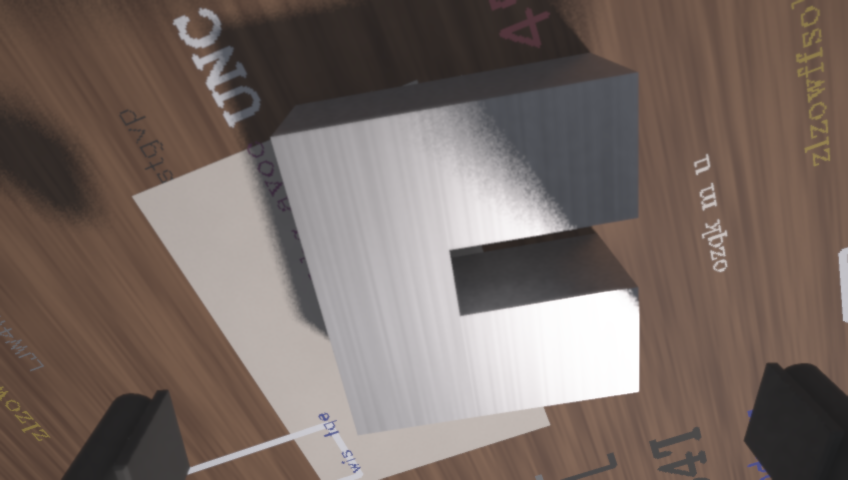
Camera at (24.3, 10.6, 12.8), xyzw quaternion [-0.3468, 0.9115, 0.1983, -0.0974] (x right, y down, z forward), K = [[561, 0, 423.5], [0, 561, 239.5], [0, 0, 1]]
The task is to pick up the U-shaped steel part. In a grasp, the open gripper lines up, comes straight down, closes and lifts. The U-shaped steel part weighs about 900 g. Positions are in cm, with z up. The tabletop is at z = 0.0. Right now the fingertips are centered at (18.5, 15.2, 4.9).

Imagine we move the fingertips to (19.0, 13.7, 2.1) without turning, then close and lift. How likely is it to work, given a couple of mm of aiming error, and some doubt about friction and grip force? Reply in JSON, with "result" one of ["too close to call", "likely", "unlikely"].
{"result": "too close to call"}

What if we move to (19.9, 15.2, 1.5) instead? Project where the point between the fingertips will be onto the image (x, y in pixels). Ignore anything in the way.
(409, 278)

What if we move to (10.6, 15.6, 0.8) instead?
(635, 458)
